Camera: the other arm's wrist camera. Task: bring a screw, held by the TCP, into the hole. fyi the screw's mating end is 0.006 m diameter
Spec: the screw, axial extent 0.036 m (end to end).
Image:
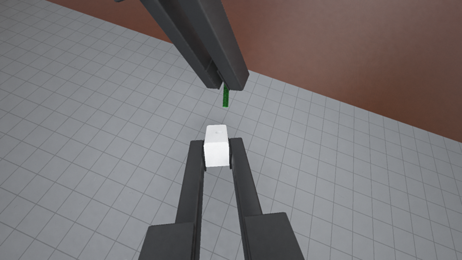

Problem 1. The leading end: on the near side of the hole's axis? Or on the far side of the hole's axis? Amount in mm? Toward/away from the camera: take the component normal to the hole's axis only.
Unclear from this view: probably between 2.0 mm to the far side and 13.0 mm to the far side. I'd look again from closer, or from another side.
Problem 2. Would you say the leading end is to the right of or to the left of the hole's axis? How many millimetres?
7.1 mm right
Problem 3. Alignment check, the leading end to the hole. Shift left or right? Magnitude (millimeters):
7.1 mm left
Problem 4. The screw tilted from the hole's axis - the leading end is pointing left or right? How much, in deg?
5° left
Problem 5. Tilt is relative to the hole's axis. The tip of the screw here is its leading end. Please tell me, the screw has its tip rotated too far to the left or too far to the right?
Too far to the left.
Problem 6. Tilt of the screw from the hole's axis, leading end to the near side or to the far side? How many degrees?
Can't tell exactly from this view: probably between 25° to the near side and 6° to the far side. I'd look again from closer, or from another side.
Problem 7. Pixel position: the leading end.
(225, 106)
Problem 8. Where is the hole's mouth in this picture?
(219, 132)
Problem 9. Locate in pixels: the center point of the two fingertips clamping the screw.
(227, 81)
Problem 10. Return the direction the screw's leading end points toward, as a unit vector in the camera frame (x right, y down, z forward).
[-0.06, 0.94, 0.32]
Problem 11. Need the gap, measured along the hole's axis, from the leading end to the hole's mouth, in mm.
23.2
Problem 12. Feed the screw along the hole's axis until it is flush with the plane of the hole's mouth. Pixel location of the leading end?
(226, 129)
